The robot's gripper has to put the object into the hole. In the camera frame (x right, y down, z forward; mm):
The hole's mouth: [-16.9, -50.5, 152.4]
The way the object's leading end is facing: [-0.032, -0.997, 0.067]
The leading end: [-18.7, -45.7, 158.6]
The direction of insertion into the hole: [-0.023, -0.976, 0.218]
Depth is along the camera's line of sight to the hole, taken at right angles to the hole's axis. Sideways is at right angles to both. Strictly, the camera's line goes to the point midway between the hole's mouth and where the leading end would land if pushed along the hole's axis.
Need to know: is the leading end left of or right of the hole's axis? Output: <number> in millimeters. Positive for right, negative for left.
-1.1
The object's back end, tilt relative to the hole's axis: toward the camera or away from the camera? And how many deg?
9° away
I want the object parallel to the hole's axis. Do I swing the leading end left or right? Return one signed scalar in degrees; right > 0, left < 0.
2
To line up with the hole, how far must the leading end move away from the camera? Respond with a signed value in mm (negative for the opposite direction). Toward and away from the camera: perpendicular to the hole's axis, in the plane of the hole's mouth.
-7.3
